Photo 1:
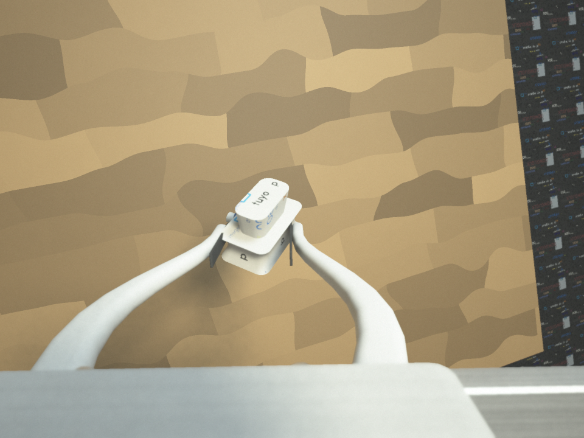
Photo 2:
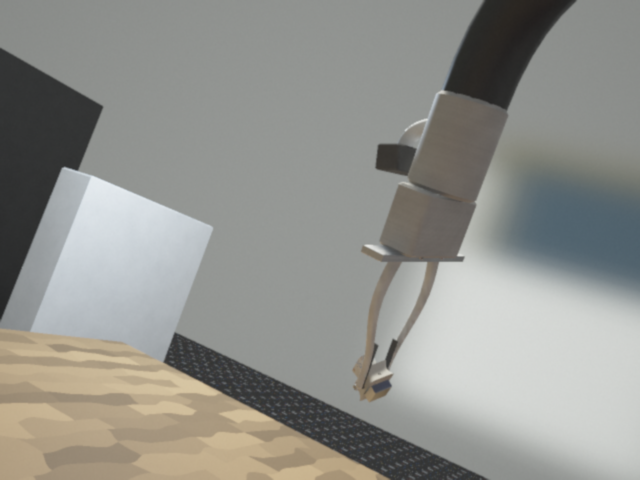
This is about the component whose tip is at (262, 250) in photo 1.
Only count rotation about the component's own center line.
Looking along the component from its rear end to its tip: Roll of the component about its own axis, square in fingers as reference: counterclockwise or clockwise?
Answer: Clockwise
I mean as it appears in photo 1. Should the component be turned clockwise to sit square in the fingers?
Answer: No
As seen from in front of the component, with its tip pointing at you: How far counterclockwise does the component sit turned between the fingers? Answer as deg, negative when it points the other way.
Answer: 26
